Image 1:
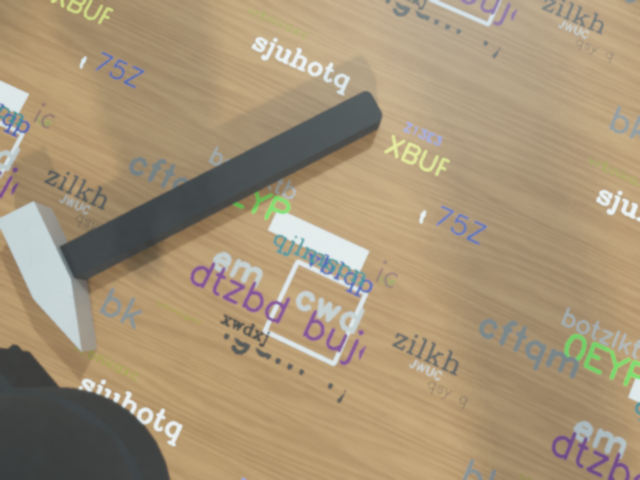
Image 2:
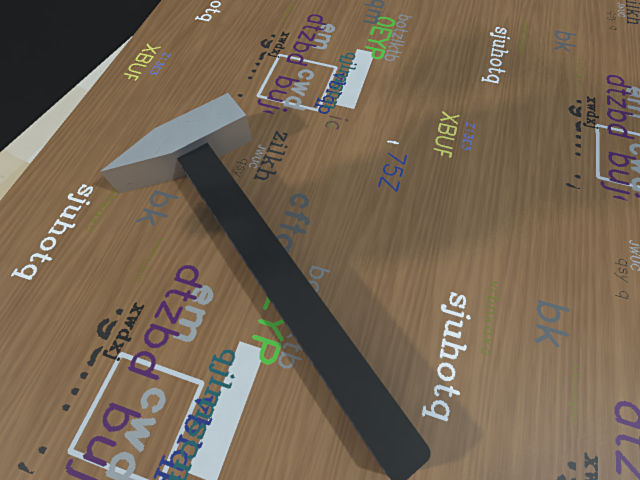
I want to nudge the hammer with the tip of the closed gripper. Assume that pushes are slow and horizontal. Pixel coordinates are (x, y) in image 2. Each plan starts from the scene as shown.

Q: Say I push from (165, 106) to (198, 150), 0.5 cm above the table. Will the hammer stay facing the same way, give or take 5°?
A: Yes

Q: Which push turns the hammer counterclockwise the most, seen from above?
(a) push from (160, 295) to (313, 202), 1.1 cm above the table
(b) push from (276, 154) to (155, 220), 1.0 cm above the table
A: (a)

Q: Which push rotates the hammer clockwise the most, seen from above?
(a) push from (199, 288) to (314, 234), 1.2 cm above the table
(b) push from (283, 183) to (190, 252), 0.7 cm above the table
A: (b)
